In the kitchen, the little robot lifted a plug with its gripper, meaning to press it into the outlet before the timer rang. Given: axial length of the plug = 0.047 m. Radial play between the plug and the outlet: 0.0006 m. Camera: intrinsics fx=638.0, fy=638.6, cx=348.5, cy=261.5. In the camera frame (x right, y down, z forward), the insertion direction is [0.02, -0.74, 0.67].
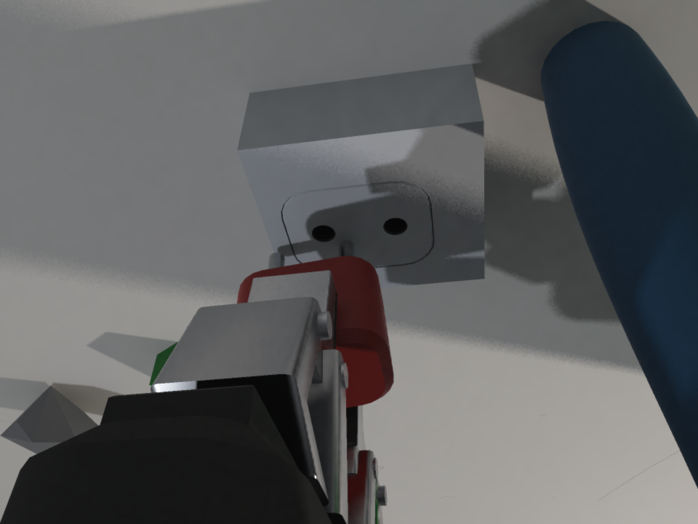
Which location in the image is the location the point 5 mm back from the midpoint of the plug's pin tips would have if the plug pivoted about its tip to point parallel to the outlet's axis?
(310, 265)
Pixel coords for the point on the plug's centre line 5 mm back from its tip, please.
(311, 263)
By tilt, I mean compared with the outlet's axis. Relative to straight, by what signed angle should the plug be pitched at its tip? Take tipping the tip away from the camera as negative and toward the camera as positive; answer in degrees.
+12°
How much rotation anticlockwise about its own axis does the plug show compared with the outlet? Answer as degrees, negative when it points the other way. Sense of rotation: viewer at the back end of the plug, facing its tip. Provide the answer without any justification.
1
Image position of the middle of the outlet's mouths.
(359, 230)
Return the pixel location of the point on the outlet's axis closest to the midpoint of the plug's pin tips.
(359, 234)
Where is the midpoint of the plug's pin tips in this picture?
(311, 251)
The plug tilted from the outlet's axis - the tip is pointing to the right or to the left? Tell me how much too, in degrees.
Left, 3°
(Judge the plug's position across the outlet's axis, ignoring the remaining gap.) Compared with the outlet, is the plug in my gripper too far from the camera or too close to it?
It's too far from the camera.
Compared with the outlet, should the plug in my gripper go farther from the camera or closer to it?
It should go closer to the camera.
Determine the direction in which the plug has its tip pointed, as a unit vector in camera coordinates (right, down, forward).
[-0.05, -0.59, 0.80]
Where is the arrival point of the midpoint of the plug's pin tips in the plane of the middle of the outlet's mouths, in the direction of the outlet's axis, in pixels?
(311, 247)
